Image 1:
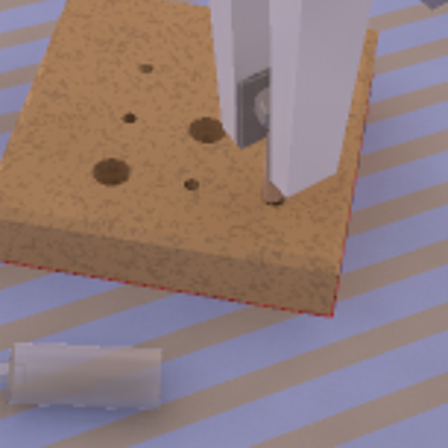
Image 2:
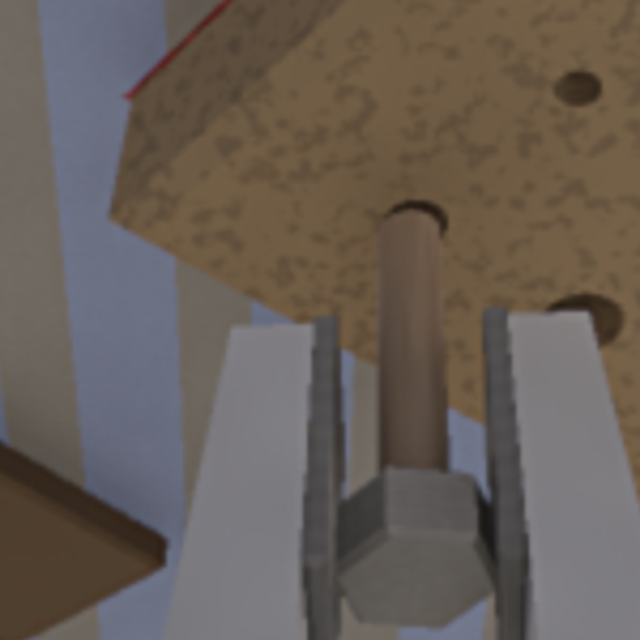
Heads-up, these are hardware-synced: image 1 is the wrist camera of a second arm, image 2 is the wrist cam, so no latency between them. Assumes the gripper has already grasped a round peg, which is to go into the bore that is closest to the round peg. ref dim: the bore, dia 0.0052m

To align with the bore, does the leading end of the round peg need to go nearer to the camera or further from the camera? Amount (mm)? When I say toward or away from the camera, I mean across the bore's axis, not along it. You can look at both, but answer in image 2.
further, 1.2 mm
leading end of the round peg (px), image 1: (271, 197)
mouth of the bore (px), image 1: (273, 197)
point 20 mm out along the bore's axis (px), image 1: (282, 129)
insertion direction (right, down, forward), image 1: [-0.01, 0.60, 0.80]
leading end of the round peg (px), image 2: (409, 226)
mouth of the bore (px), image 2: (416, 223)
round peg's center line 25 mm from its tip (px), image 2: (415, 538)
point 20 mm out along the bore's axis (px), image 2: (421, 459)
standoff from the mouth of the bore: 1.3 mm
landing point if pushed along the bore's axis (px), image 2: (408, 213)
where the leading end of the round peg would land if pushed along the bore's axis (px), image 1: (270, 201)
